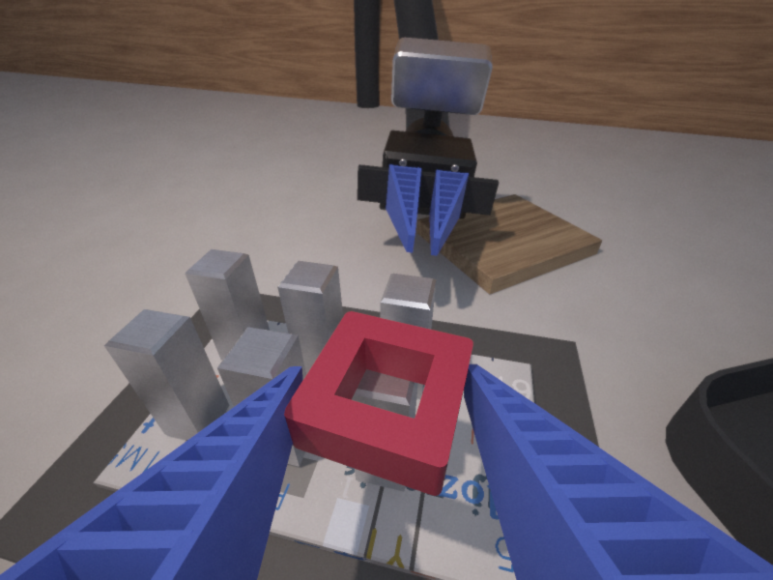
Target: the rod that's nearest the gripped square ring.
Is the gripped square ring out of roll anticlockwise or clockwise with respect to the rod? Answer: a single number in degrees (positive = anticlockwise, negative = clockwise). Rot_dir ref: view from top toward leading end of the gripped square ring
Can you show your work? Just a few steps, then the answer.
Across its leading end, its midline runs from (324, 387) to (456, 425)
Matched to the rod, that would run from (321, 392) to (457, 419)
So it's rolled about 6° clockwise
Answer: -6

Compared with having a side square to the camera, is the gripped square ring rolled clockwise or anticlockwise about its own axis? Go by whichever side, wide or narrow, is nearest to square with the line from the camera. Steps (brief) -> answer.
Across its leading end, its midline runs from (324, 387) to (456, 425)
Square to the camera, that would run from (317, 405) to (456, 405)
So it's rolled about 19° clockwise
Answer: Clockwise

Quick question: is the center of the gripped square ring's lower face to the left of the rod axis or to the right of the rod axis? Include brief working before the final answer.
Leading end at (387, 405), rod at (384, 370)
Gap along the axis ≈ 0.2 mm
Pushed straight on, it lands at (387, 405)
Its miss has a component of 2.2 px to the right
Scale that way ≈ 3.42 px/mm
Offset = 2.2 / 3.42 = 0.6 mm
Answer: Right

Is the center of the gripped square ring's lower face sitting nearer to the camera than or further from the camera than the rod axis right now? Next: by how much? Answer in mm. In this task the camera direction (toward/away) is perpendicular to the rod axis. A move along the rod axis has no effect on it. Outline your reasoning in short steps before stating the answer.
Leading end at (387, 405), rod at (384, 370)
Gap along the axis ≈ 0.2 mm
Pushed straight on, it lands at (387, 405)
Its miss has a component of 34.8 px nearer to the camera
Scale that way ≈ 2.83 px/mm
Offset = 34.8 / 2.83 = 12.3 mm
Answer: 12.3 mm nearer

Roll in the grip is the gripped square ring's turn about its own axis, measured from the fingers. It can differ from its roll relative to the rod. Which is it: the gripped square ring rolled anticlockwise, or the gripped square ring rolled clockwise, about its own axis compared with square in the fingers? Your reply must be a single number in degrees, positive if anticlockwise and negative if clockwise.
-20
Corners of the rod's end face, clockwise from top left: (366, 347), (415, 355), (405, 398), (351, 387)
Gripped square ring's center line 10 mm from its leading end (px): (386, 383)
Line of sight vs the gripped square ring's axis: 34°
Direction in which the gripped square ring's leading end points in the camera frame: [0.00, 0.78, 0.62]
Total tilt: 0°
